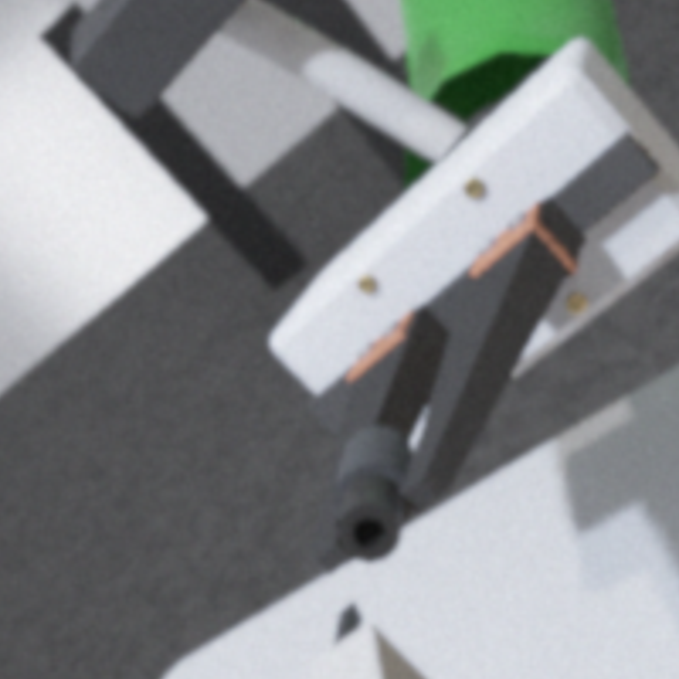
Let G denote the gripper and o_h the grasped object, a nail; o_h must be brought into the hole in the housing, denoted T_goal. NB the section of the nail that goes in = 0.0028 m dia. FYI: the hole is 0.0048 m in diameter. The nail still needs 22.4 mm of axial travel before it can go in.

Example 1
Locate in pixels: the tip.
(352, 601)
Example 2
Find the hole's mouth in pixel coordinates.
(369, 533)
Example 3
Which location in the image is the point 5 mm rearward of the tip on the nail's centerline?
(349, 622)
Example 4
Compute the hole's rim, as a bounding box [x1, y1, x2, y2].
[351, 517, 386, 549]
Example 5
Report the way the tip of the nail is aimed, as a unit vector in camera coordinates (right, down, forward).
[0.08, -0.33, 0.94]
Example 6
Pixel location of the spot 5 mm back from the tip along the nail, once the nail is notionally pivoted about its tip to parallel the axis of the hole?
(350, 621)
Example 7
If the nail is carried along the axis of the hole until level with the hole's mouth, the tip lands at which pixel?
(363, 527)
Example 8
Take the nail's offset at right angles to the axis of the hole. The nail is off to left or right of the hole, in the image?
Left
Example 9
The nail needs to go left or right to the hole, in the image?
Right
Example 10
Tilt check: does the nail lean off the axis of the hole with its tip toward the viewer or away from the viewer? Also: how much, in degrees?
0°
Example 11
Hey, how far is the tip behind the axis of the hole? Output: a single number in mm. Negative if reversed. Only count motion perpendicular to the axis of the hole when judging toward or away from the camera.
-1
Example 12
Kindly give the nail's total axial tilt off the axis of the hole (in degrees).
0°
